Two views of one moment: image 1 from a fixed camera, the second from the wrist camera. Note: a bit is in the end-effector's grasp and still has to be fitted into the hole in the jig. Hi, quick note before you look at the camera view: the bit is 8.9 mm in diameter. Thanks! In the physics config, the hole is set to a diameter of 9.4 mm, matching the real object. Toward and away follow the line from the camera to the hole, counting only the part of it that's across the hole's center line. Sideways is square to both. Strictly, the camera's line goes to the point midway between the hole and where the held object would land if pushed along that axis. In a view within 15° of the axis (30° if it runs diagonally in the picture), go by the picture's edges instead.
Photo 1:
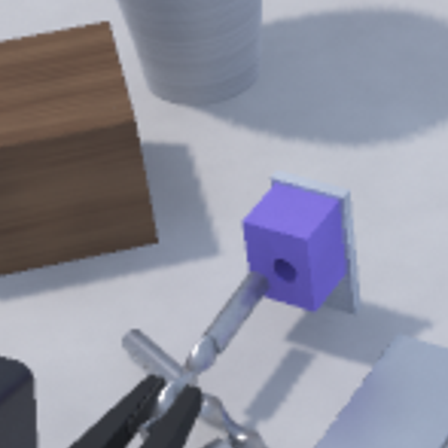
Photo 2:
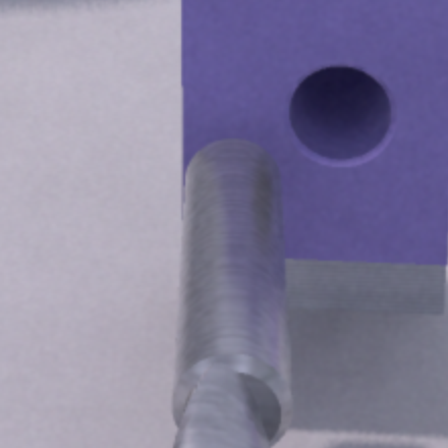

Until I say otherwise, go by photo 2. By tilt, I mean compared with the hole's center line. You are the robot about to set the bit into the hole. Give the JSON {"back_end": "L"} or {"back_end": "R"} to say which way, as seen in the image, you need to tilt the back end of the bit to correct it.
{"back_end": "L"}
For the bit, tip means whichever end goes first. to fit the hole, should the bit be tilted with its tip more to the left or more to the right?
right
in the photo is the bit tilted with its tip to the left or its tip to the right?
left
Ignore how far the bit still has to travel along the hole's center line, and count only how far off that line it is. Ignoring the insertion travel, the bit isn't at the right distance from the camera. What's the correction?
Bring it closer to the camera.
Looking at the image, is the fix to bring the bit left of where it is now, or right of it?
The fix is to bring it right.
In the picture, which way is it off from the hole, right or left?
left
